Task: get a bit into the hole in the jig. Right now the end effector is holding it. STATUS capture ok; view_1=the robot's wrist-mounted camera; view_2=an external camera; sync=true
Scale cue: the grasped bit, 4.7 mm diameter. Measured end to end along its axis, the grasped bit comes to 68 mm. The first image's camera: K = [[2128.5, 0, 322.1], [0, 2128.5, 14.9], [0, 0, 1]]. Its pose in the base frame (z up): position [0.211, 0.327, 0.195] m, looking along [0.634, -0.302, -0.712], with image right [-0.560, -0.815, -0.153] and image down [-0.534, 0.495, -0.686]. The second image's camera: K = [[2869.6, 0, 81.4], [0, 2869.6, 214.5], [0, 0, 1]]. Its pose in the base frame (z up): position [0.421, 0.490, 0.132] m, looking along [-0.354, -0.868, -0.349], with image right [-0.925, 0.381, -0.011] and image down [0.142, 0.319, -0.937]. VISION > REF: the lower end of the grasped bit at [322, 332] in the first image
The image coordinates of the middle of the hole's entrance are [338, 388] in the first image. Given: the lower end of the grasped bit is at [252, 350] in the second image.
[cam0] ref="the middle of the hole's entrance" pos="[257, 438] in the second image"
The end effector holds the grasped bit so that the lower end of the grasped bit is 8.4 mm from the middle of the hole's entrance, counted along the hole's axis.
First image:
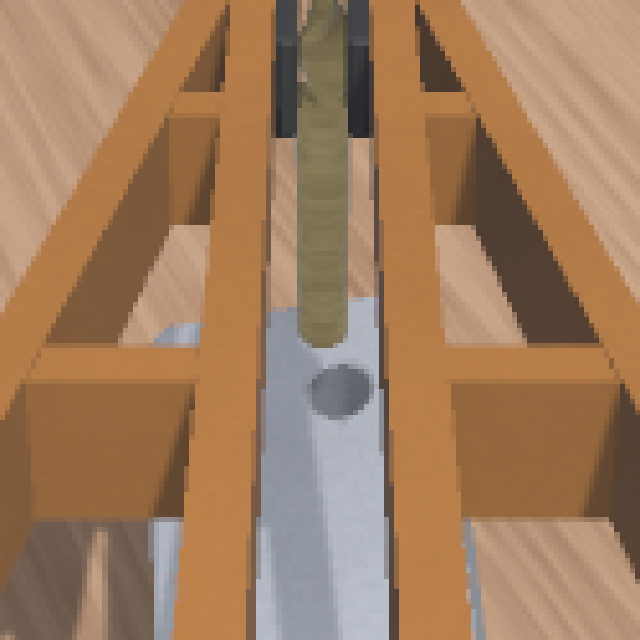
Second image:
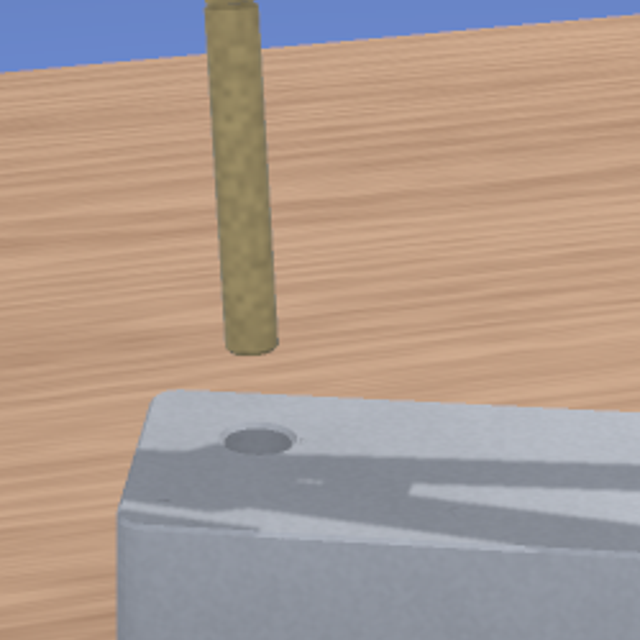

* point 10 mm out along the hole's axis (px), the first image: [323, 327]
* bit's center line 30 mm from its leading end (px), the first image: [322, 96]
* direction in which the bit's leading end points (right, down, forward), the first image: [0.00, 0.76, 0.65]
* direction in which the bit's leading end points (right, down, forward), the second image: [0.07, 0.98, 0.19]
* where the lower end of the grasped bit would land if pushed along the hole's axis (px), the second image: [251, 438]
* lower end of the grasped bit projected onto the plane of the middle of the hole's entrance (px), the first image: [336, 383]
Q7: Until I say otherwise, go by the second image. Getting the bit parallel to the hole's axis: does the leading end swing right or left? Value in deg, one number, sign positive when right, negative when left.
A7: -4
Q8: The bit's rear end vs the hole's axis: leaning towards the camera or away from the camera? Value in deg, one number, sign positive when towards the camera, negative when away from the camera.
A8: -9
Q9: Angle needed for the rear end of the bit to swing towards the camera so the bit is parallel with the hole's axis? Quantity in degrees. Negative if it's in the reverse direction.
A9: 9
